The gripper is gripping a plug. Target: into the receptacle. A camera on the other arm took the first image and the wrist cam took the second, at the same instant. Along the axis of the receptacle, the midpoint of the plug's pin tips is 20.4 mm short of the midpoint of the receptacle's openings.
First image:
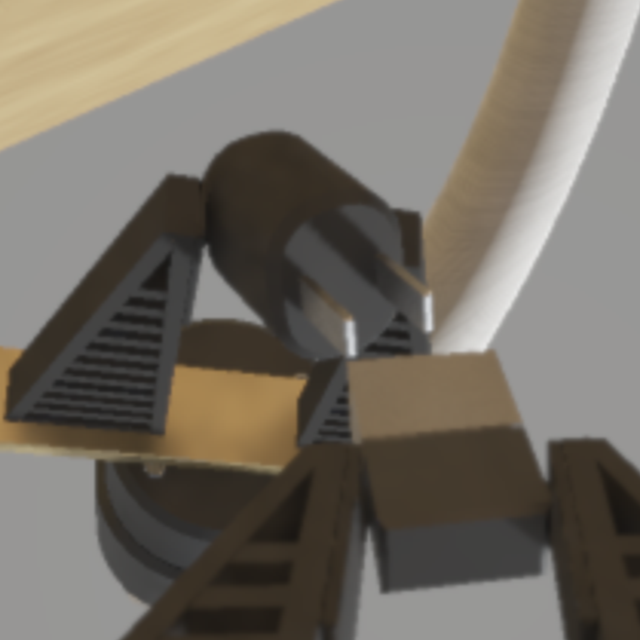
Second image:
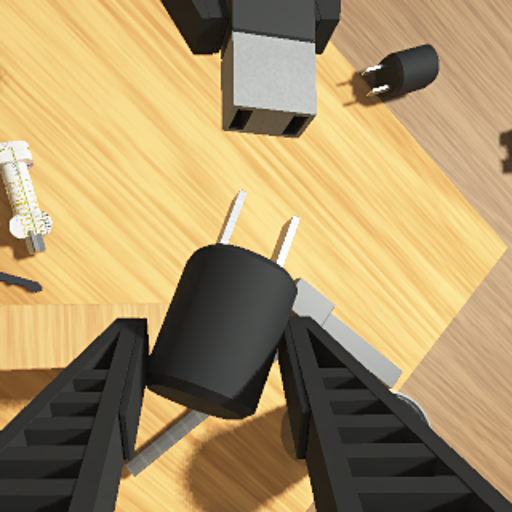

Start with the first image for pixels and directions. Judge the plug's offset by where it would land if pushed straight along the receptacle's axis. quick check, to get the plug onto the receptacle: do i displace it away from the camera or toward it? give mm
toward the camera, 1.7 mm
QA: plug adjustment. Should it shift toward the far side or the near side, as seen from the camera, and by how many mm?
Near side, 1.7 mm
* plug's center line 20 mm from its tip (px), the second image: (235, 291)
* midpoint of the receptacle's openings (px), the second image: (268, 122)
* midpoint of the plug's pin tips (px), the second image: (265, 208)
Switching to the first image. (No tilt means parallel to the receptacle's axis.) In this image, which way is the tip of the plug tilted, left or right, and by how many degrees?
Right, 21 degrees
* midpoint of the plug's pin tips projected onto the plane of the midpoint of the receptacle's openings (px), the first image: (410, 405)
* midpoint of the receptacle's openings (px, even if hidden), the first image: (422, 391)
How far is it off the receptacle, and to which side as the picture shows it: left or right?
1.9 mm to the left
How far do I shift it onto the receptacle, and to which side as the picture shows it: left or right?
1.9 mm to the right
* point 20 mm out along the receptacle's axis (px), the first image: (400, 313)
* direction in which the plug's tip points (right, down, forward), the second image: [0.34, -0.93, 0.15]
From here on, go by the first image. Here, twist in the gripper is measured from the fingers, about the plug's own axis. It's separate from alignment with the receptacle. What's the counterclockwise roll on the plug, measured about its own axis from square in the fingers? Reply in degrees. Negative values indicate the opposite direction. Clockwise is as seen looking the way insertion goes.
-16
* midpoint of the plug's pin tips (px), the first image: (390, 325)
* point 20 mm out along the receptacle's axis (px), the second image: (269, 210)
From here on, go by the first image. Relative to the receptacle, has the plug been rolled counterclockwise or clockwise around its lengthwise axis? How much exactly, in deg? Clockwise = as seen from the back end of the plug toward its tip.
2° clockwise
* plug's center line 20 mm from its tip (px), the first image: (328, 269)
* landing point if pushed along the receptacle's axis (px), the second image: (264, 117)
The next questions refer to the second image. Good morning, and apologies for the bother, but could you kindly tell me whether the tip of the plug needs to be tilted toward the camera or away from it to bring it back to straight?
Toward
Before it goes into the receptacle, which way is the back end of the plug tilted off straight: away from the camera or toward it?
The back end is tilted 8° toward the camera.
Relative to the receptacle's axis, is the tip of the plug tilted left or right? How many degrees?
20° right
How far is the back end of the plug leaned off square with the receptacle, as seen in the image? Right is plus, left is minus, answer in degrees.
-20°
